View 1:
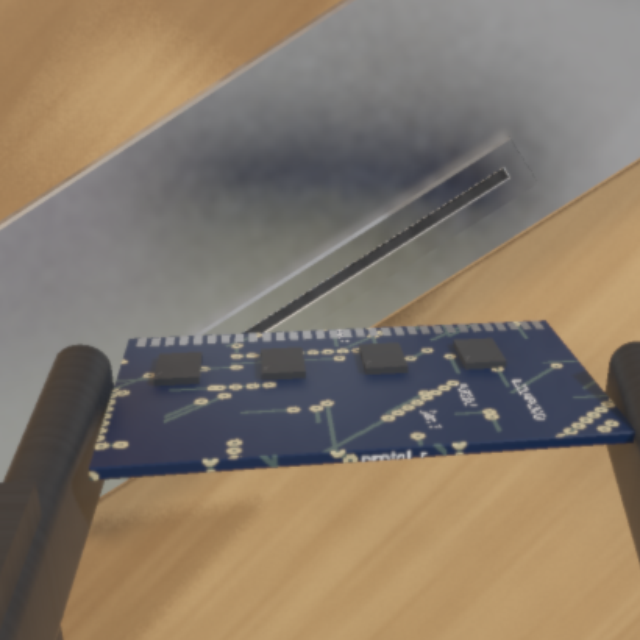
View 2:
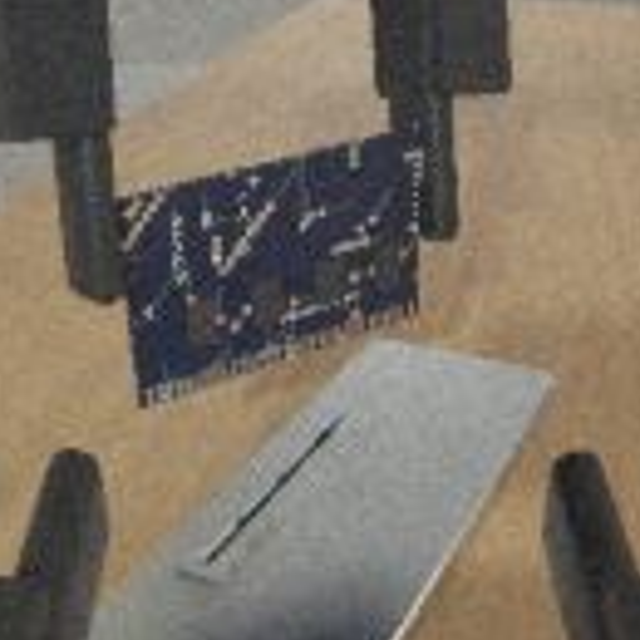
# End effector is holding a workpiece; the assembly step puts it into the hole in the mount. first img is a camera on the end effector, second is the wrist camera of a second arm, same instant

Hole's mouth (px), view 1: (355, 268)
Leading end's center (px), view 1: (345, 333)
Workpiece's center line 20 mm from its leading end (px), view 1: (358, 382)
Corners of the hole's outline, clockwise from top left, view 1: (206, 356), (499, 170), (505, 179), (212, 365)
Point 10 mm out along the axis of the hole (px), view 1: (355, 288)
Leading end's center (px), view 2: (285, 358)
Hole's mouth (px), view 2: (280, 482)
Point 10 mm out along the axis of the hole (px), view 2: (280, 441)
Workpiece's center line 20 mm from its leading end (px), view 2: (281, 269)
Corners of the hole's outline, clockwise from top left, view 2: (336, 416), (344, 418), (211, 561), (202, 559)
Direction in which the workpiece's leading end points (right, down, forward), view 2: [-0.02, 0.88, 0.47]
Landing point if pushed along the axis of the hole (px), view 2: (286, 479)
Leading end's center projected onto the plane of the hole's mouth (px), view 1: (345, 270)

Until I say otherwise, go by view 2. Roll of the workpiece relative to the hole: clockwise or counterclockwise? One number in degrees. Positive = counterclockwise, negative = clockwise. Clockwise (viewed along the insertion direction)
-34

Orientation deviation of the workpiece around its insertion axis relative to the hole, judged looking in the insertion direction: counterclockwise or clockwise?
clockwise

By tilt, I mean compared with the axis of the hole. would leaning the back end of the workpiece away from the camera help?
yes

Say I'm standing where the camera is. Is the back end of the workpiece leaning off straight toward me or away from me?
Toward

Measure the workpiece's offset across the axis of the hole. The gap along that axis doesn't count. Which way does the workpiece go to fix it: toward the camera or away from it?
Toward the camera, 1.1 mm.

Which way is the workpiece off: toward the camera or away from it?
Away from the camera, 1.1 mm.

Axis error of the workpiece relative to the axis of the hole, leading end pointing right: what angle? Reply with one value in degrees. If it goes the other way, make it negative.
3

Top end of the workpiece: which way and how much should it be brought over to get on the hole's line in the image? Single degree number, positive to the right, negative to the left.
3°

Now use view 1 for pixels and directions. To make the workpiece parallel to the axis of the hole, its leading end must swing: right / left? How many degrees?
5° right
